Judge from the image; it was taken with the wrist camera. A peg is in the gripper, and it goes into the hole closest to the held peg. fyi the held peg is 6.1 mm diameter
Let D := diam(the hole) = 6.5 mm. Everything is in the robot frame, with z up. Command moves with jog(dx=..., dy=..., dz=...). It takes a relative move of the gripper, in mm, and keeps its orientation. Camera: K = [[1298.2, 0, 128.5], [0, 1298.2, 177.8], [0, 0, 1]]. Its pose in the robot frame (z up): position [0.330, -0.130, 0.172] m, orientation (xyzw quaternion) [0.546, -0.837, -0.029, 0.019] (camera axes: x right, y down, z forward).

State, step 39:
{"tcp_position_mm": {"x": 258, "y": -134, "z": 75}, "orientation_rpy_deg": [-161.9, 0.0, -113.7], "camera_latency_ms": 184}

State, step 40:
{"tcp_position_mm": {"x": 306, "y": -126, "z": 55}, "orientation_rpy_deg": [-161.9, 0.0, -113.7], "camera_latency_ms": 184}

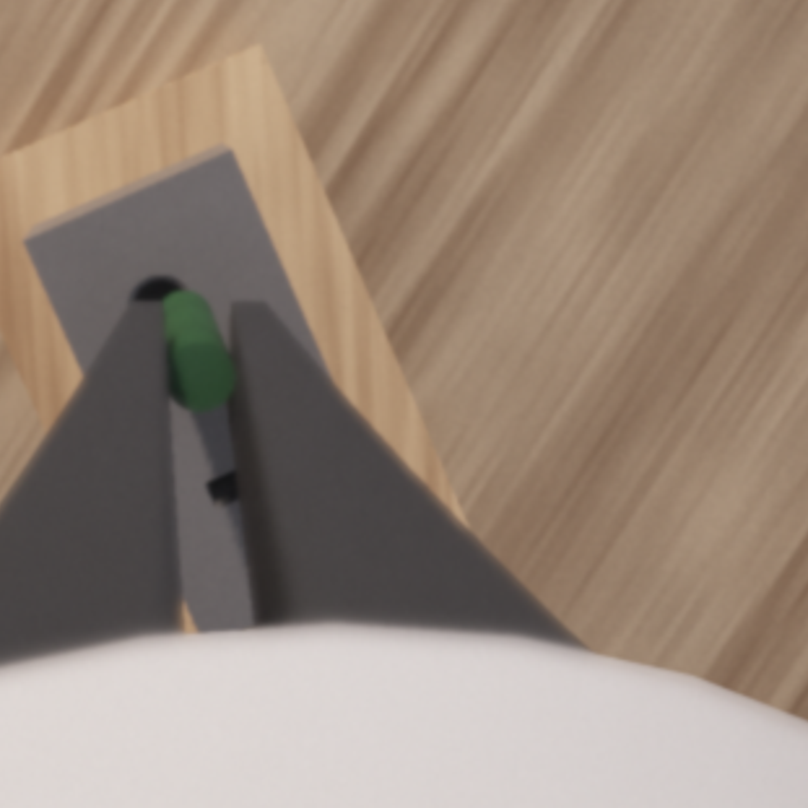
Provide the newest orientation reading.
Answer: [-161.9, 0.0, -113.7]
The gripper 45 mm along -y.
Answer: jog(dx=0, dy=-45, dz=0)
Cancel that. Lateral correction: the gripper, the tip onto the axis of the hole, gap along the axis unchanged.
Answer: jog(dx=1, dy=2, dz=0)
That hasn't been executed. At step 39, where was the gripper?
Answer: {"x": 258, "y": -134, "z": 75}
